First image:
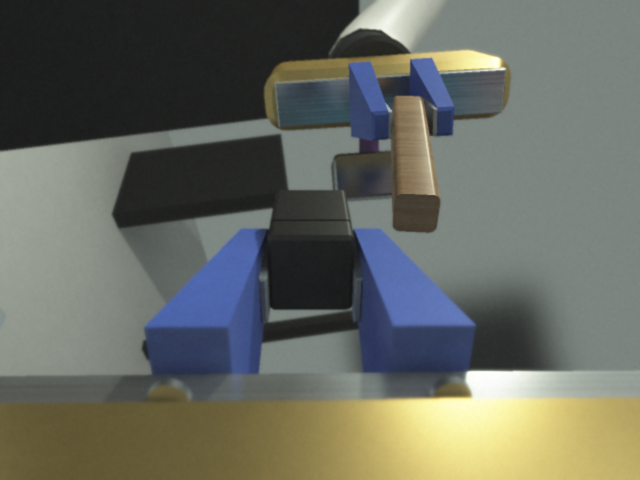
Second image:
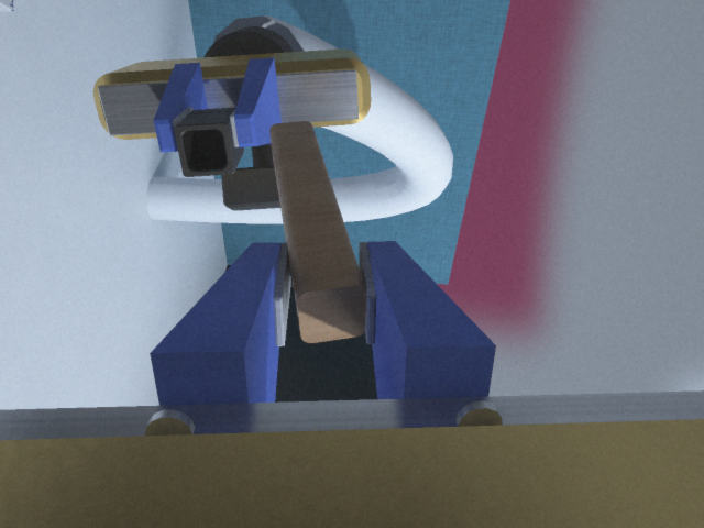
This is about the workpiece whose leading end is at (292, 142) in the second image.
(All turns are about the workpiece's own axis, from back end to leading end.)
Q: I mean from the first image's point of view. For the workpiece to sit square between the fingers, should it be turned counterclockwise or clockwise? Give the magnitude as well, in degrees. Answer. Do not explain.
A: 2.4 deg counterclockwise
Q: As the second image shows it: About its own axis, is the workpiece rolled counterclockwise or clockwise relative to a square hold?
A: counterclockwise
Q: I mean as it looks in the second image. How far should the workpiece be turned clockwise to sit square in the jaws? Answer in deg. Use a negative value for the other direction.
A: 2.4
